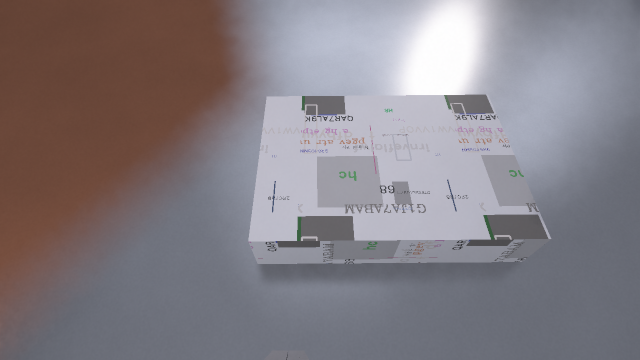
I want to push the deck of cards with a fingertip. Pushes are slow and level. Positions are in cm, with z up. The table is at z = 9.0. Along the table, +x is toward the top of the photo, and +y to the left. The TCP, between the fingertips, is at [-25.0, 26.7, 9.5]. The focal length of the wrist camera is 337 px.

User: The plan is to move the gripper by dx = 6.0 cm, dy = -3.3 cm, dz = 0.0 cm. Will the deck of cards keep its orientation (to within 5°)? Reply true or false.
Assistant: true

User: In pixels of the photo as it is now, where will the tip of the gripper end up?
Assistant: [380, 187]

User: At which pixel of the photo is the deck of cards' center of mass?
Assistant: [383, 171]

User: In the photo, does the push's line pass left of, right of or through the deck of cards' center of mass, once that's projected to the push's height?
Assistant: Through it
